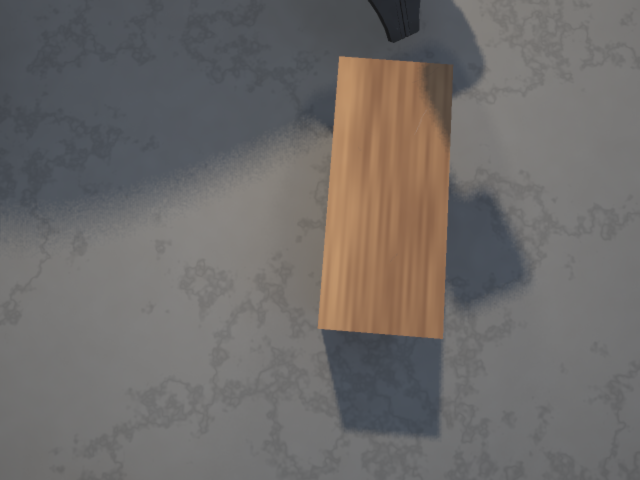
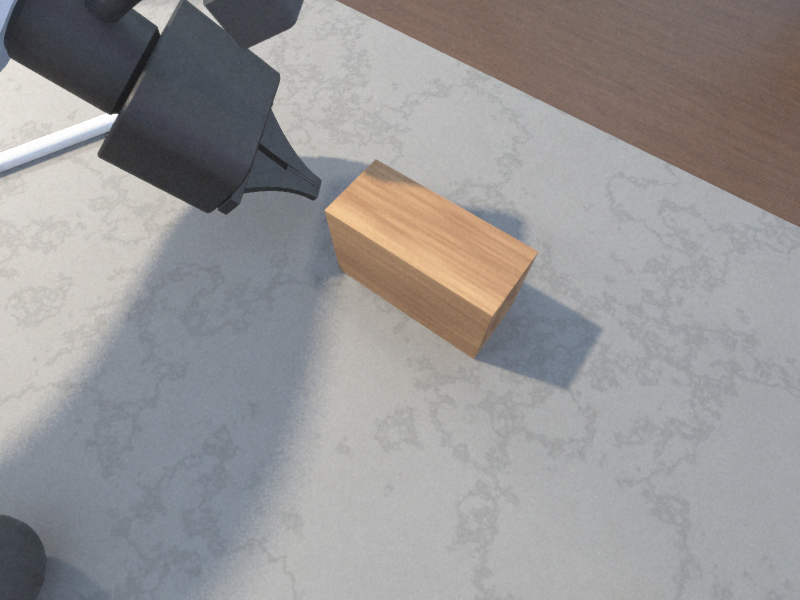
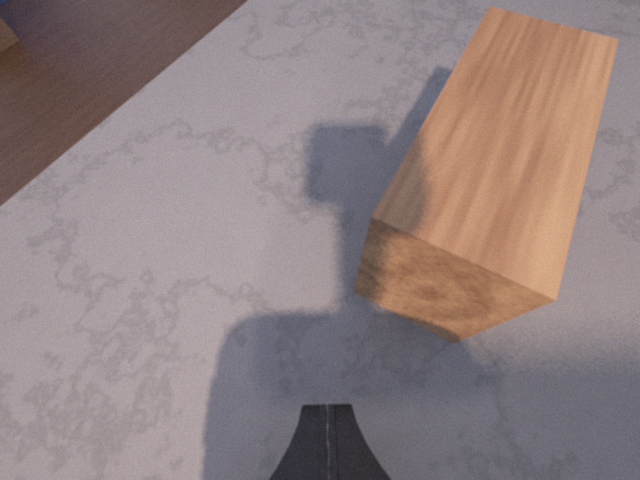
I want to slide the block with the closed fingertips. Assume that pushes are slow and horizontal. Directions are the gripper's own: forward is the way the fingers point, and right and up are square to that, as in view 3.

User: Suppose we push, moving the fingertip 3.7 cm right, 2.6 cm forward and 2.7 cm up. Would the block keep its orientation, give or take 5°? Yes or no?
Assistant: Yes

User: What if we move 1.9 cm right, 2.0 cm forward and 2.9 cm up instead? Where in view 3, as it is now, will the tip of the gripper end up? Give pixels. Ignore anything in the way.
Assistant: [379, 295]

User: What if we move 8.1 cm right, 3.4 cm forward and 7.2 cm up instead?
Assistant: [551, 161]
